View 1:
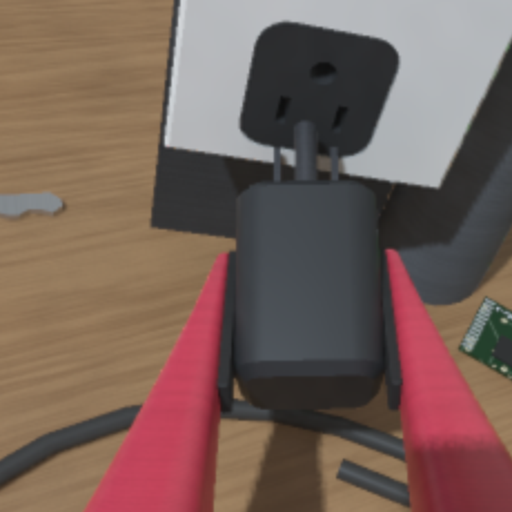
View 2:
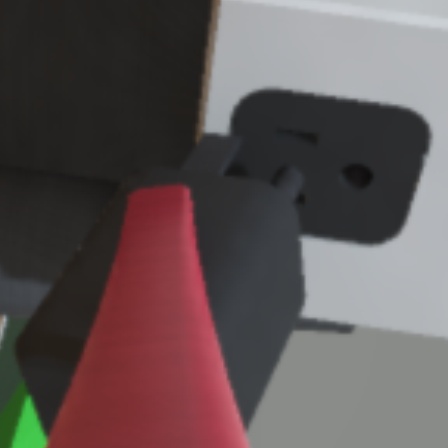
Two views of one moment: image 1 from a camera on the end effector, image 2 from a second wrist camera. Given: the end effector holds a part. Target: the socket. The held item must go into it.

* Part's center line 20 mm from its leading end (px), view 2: (213,247)
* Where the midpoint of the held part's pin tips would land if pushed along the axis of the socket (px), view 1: (305,134)
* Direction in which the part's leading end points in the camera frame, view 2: [0.38, -0.68, 0.62]
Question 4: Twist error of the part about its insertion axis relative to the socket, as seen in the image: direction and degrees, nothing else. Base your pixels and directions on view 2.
counterclockwise 14°
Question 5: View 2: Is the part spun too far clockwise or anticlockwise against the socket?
anticlockwise
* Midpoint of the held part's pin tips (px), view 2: (256,171)
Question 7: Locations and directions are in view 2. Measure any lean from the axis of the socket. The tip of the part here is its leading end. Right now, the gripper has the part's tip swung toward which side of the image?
Right
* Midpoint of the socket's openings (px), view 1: (316,96)
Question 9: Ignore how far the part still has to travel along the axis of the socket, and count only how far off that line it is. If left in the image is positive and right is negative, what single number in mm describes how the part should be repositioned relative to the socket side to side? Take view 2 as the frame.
-11 mm
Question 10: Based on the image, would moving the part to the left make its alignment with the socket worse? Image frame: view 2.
Yes
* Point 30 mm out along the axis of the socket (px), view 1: (322,195)
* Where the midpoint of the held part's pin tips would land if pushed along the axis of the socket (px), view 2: (257,162)
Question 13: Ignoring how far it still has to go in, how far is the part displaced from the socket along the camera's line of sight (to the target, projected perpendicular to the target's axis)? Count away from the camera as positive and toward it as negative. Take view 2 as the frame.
-1 mm
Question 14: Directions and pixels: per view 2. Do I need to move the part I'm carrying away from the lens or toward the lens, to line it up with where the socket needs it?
I need to move it away from the lens.
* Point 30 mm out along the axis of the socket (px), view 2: (315,296)
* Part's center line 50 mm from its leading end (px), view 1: (309,356)
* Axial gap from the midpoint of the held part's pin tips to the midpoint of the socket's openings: 2 mm
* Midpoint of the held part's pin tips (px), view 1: (305,141)
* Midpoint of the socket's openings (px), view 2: (321,172)
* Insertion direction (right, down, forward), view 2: [0.11, -0.71, 0.69]
